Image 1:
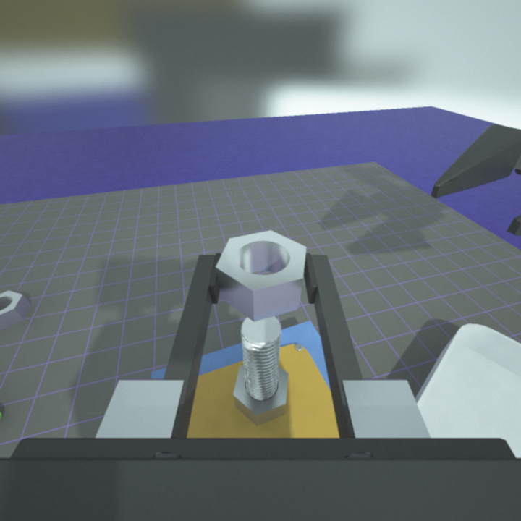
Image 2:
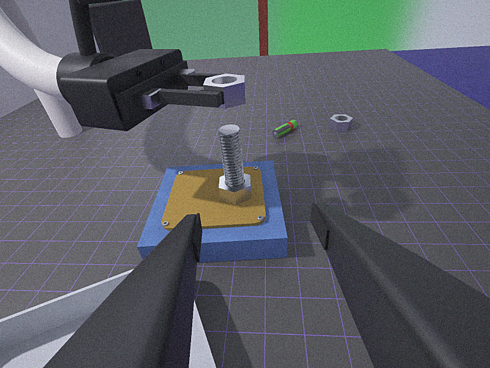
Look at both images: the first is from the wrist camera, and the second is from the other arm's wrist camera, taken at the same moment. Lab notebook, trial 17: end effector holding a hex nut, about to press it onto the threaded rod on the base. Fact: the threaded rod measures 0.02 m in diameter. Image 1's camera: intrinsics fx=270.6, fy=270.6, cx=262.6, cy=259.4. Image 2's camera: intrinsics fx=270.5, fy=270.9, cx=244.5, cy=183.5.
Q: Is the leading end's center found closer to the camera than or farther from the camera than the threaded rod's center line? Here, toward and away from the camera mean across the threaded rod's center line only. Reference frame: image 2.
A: Closer
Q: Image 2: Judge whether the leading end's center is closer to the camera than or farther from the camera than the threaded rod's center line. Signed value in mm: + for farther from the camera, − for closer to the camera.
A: -1
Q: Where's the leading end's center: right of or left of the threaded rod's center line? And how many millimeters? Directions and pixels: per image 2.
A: Right, 1 mm
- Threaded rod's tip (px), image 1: (261, 326)
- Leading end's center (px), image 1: (263, 287)
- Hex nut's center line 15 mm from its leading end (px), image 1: (263, 260)
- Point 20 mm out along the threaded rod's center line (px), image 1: (261, 298)
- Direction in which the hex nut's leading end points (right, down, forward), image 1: [0.00, 0.77, 0.64]
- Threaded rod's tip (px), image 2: (229, 128)
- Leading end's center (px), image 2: (226, 100)
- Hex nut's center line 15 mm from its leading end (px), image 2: (224, 82)
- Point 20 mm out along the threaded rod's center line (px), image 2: (226, 107)
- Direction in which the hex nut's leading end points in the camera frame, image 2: [0.07, 0.80, 0.60]
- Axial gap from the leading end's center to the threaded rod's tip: 26 mm
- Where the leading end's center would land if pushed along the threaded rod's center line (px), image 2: (229, 129)
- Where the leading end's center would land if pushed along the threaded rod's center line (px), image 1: (263, 324)
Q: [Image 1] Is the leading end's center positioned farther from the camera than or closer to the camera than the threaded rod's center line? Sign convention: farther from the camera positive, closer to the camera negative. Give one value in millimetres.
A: 1
